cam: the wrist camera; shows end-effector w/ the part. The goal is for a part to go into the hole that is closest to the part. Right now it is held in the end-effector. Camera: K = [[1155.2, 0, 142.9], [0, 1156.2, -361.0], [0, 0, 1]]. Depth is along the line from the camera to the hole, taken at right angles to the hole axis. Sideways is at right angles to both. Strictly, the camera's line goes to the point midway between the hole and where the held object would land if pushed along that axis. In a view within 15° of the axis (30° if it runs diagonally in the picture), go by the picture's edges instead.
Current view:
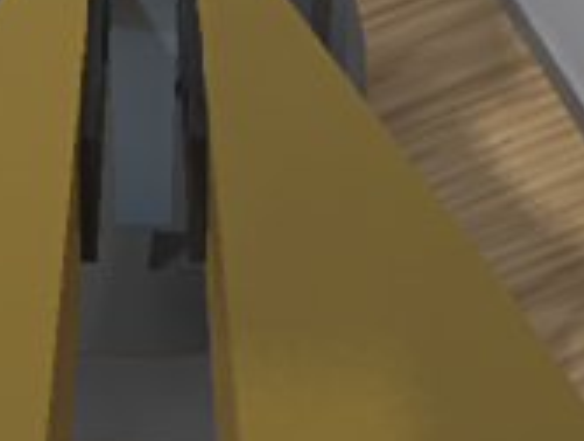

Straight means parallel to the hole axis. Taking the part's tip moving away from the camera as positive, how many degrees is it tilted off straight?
10.1°
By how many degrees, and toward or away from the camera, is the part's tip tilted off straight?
10.1 degrees, away from the camera.
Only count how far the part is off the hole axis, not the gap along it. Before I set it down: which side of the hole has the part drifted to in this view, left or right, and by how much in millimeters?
Left, 2 millimeters
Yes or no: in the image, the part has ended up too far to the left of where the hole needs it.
Yes
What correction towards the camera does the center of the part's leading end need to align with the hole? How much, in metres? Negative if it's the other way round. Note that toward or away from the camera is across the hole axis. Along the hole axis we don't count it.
0.001
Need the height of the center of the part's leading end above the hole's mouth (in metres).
0.013 m
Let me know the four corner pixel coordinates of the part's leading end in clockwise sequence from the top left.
x=117, y=185, x=169, y=185, x=170, y=225, x=116, y=225
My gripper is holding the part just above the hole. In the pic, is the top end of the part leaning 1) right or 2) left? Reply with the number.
1
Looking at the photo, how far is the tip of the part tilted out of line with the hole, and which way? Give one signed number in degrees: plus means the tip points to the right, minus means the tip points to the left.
-10.9°
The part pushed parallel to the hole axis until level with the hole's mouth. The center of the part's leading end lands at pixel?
x=163, y=249
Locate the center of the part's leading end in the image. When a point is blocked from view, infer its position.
x=143, y=205
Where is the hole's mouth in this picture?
x=176, y=249
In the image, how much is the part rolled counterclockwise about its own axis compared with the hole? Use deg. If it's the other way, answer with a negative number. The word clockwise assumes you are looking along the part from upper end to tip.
8.8
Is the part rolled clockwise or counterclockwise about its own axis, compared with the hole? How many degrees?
counterclockwise, 8.8°
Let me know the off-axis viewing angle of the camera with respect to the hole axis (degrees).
30.4°
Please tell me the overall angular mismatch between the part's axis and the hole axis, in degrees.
14.8°
